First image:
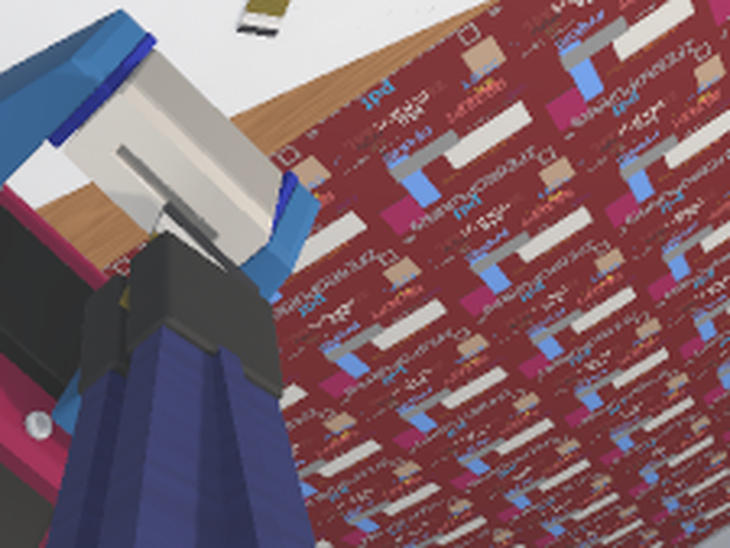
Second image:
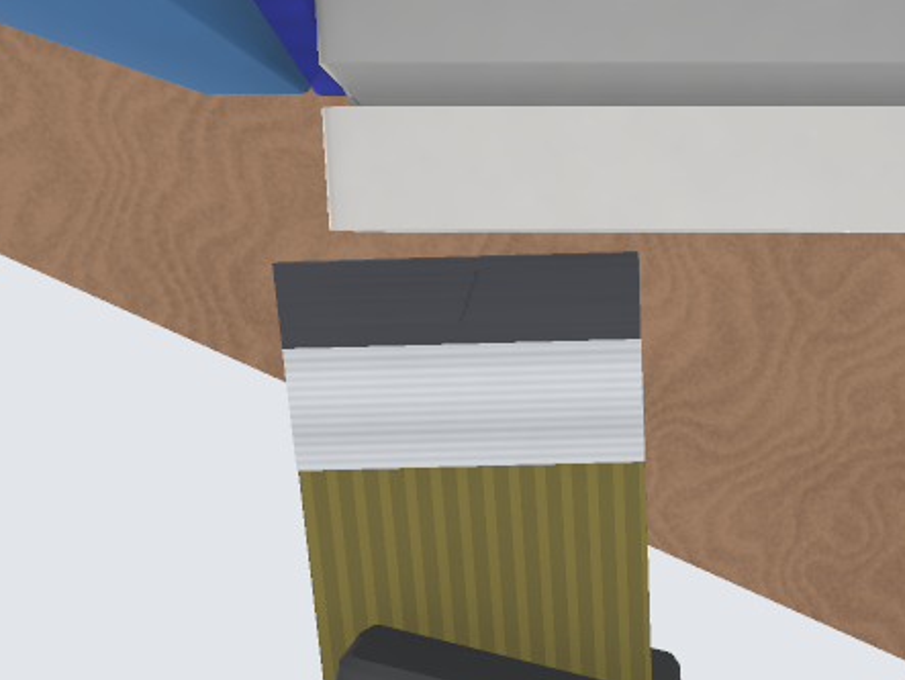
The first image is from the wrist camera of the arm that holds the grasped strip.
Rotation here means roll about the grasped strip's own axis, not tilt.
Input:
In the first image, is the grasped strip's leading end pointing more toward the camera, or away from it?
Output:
away
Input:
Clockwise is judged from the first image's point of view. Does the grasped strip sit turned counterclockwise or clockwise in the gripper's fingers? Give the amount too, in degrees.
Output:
0 degrees
